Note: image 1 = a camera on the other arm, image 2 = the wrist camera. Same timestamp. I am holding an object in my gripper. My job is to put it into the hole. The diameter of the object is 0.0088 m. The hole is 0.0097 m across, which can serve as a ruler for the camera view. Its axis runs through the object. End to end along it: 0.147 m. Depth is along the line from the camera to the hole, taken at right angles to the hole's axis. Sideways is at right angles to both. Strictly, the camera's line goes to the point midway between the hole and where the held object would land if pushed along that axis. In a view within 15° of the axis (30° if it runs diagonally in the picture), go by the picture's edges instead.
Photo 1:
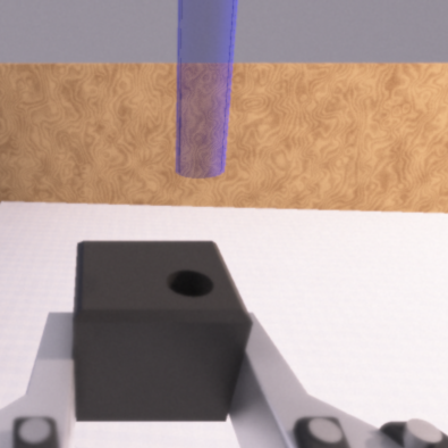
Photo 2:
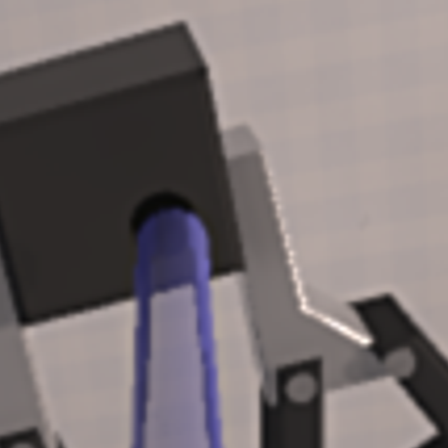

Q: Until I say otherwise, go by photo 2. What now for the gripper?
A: Swing the object's back end 5° right and 2° to the far side, pivoting on its tip. Move the object 5 mm to the far side. Then slide it straight in.
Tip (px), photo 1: (199, 169)
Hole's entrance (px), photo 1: (189, 283)
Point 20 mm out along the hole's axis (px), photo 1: (203, 191)
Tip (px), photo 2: (172, 243)
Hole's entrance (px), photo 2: (163, 224)
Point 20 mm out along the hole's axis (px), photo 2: (178, 272)
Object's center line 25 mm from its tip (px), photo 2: (173, 312)
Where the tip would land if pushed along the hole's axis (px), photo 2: (156, 192)
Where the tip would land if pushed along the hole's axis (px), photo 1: (185, 270)

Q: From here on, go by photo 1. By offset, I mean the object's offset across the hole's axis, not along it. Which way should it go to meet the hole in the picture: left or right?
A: Right

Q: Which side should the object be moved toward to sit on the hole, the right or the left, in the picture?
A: right

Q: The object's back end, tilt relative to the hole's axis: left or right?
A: Left

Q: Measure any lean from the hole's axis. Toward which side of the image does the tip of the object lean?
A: Right
